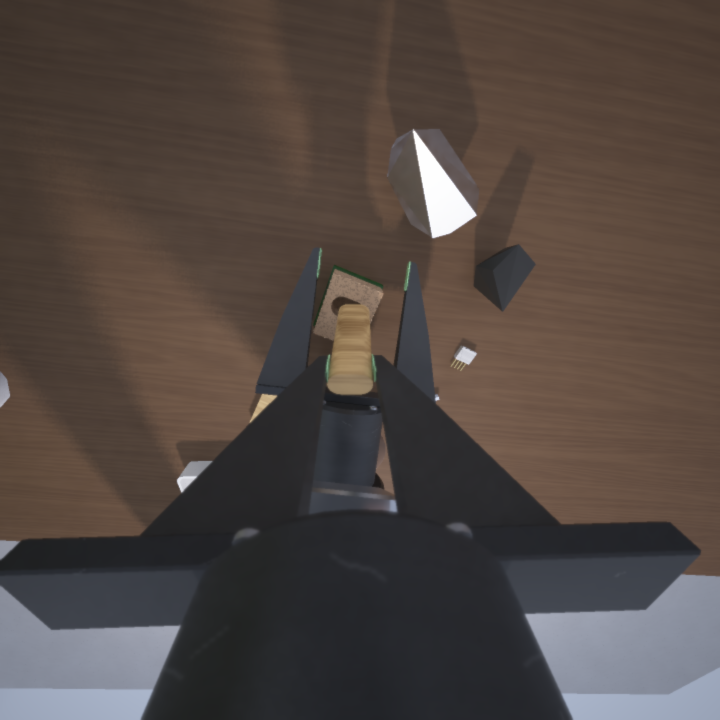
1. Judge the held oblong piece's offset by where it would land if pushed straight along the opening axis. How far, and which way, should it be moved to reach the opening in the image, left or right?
4.5 mm left
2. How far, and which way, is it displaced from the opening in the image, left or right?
4.5 mm right
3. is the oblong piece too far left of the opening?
no
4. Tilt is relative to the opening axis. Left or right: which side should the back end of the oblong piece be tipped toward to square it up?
Right
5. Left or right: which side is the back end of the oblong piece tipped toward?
Left
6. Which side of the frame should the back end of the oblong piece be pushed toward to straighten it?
Right
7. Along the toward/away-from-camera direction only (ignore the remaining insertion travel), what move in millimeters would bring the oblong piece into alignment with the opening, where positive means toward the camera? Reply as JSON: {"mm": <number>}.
{"mm": 2.1}
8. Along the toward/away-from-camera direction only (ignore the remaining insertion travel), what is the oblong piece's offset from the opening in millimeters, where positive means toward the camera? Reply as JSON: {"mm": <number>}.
{"mm": -2.1}
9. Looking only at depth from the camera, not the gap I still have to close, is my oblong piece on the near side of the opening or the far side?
It's on the far side.
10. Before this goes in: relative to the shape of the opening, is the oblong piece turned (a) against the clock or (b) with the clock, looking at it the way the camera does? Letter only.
a
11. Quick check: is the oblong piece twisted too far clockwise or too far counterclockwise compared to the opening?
counterclockwise
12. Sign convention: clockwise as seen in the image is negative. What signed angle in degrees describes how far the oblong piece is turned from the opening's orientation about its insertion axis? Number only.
22
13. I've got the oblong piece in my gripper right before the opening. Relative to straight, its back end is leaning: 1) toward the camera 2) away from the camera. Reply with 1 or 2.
2
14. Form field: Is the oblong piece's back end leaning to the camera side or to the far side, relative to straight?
The back end leans 11° to the far side.
